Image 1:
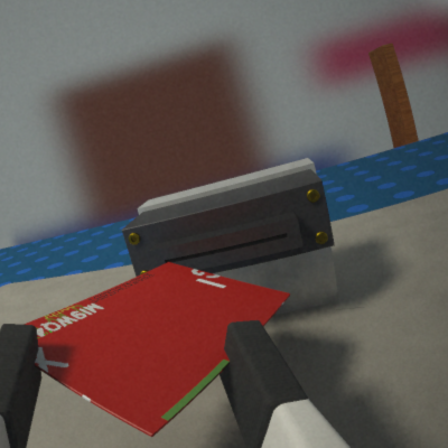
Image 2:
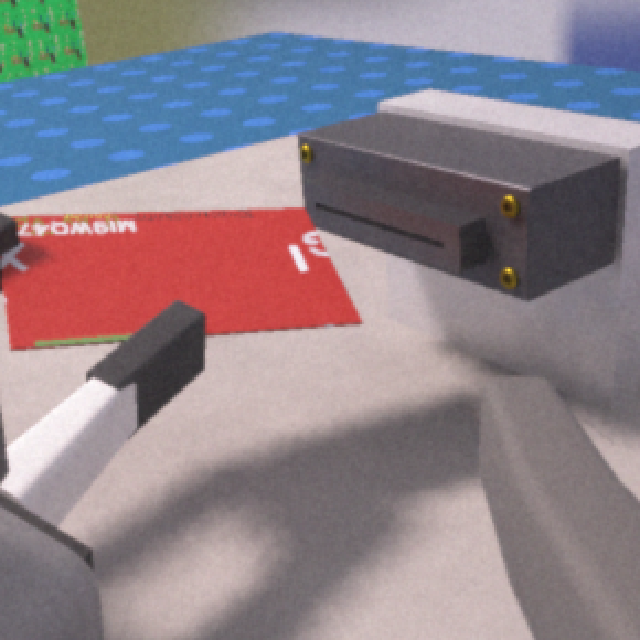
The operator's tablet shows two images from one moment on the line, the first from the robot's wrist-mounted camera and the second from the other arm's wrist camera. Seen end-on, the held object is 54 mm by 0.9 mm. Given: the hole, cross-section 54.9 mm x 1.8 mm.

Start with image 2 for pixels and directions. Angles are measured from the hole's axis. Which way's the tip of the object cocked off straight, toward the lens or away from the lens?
Toward
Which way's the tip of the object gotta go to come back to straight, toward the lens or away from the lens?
Away
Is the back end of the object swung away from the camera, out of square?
Yes
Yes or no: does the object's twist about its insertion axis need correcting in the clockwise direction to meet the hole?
No
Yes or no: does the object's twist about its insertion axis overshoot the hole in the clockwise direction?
Yes
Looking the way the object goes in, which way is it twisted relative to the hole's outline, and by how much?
Clockwise, 19°
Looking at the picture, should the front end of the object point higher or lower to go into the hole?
higher
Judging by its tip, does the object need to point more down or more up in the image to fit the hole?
up
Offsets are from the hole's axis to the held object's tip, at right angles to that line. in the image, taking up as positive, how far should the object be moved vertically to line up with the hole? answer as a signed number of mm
+6 mm
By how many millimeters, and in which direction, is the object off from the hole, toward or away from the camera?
2 mm away from the camera
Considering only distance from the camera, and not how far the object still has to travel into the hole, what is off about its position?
It is too far from the camera
